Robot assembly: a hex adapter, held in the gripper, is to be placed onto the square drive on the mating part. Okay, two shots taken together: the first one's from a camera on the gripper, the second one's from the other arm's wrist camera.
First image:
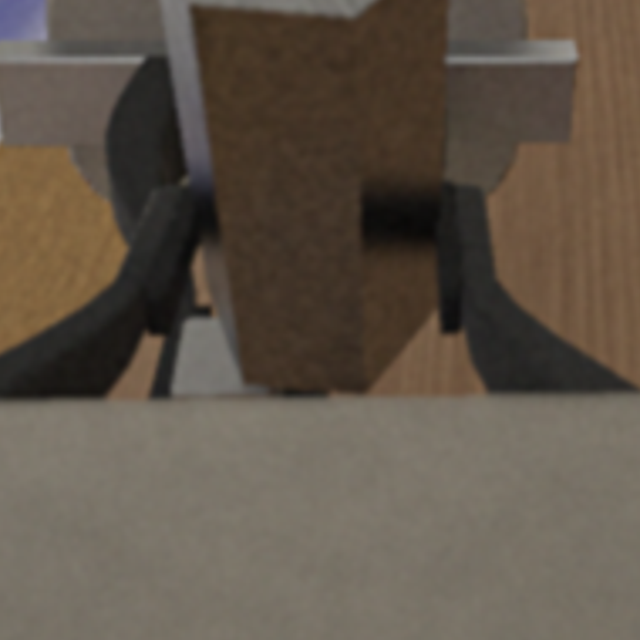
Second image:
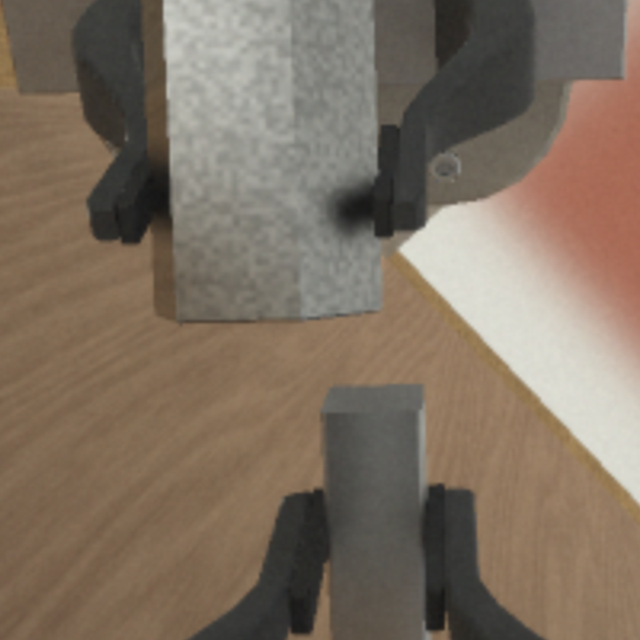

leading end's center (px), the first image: (322, 301)
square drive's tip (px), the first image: (226, 355)
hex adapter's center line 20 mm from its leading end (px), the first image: (313, 164)
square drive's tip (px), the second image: (374, 397)
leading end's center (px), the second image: (267, 314)
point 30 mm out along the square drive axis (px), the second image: (362, 81)
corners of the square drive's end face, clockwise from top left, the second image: (329, 386), (424, 383), (422, 410), (319, 413)
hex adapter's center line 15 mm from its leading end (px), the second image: (262, 156)
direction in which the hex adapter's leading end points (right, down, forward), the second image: [0.03, 1.00, 0.05]
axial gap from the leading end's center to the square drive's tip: 8.3 mm
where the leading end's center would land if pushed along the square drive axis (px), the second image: (272, 398)
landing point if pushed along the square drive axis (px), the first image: (325, 359)
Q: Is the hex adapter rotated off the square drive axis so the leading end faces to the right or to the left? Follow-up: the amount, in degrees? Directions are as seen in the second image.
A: 1° left
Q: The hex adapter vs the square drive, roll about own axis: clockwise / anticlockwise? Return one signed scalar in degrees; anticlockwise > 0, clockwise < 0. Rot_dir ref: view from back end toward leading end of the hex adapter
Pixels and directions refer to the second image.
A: 24
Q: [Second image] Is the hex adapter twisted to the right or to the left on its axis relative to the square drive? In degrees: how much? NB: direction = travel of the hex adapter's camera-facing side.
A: 24° right
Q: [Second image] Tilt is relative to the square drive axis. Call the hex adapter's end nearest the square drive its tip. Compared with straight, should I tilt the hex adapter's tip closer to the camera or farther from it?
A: Farther from the camera.
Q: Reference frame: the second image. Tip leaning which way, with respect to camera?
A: Toward the camera.
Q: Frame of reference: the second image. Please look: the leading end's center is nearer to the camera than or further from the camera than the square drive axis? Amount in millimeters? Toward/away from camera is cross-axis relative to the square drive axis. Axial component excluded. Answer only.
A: 1.8 mm further
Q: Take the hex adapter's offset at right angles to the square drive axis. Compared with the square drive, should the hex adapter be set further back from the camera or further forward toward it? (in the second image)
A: Further forward
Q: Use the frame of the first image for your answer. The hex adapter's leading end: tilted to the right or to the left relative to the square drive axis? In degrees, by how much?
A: 1° right
